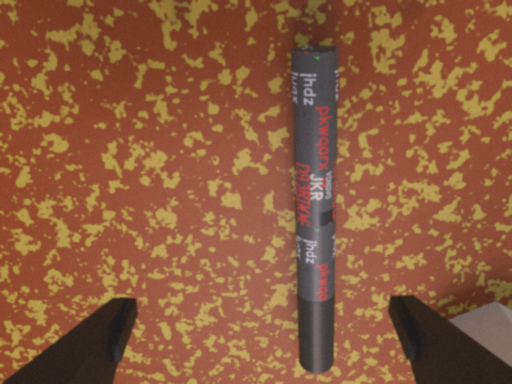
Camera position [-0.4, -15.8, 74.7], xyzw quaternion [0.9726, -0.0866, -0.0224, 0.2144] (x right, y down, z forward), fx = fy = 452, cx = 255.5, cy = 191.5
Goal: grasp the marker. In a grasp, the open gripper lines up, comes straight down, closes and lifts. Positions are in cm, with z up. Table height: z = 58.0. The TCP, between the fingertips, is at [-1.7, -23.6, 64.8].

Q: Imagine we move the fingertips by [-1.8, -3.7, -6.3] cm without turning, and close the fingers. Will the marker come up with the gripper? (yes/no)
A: no

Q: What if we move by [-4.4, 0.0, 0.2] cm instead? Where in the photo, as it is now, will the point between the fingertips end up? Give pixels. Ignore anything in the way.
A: [104, 330]
